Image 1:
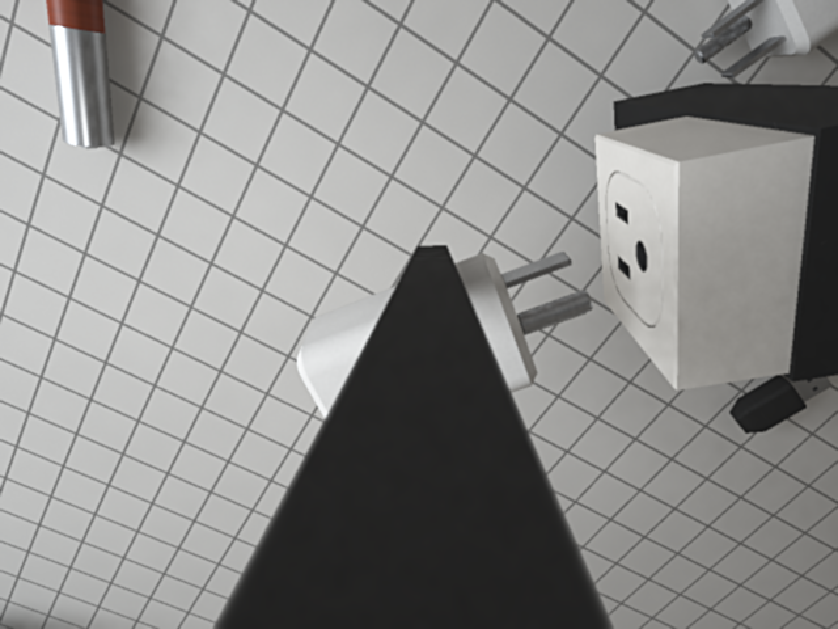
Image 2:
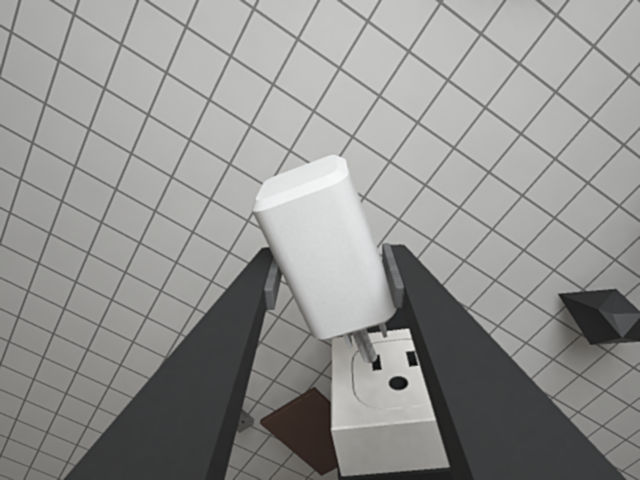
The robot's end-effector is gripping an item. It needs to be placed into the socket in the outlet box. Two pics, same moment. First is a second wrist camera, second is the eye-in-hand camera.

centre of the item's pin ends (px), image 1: (581, 289)
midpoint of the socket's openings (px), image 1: (631, 247)
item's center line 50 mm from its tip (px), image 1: (377, 363)
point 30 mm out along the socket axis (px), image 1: (491, 272)
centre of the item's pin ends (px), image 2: (368, 347)
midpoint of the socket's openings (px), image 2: (395, 370)
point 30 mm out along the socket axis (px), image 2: (386, 297)
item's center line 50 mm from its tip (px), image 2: (315, 218)
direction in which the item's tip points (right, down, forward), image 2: [0.36, 0.85, 0.38]
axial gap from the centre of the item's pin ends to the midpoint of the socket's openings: 1.08 cm
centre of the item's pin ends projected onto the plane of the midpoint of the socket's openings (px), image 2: (372, 371)
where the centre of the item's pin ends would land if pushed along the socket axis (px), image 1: (631, 281)
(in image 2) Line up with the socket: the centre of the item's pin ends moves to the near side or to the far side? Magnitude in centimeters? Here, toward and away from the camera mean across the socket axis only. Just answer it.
near side, 0.06 cm
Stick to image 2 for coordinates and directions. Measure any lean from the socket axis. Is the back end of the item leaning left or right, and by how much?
Left, 11.0°
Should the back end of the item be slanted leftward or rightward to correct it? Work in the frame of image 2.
It should be slanted rightward.
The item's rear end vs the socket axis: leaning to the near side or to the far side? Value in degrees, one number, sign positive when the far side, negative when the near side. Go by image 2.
-0.9
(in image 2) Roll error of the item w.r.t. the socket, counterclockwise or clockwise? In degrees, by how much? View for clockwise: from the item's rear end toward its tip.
counterclockwise, 0.9°
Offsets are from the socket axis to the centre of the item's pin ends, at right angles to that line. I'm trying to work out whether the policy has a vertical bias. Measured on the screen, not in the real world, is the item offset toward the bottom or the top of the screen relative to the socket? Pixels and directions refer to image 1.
Bottom
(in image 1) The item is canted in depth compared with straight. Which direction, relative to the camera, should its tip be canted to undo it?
Away from the camera
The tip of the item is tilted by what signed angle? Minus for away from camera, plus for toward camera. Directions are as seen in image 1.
+3.6°
